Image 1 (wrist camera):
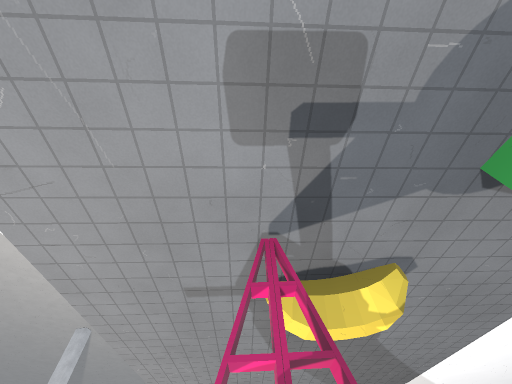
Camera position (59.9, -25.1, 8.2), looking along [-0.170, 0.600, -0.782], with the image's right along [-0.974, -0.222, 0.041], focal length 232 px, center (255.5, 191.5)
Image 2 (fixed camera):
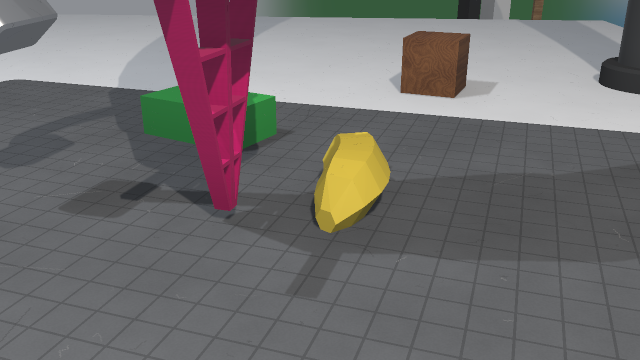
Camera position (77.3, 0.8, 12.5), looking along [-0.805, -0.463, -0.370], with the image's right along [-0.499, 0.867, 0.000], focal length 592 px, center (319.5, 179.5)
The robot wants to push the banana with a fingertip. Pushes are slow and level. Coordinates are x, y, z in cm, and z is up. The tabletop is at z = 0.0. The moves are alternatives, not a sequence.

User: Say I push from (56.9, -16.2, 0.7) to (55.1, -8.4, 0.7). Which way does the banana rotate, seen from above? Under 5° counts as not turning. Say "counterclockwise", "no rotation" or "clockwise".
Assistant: counterclockwise

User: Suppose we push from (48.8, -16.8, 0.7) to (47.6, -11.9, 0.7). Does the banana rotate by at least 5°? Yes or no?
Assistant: Yes
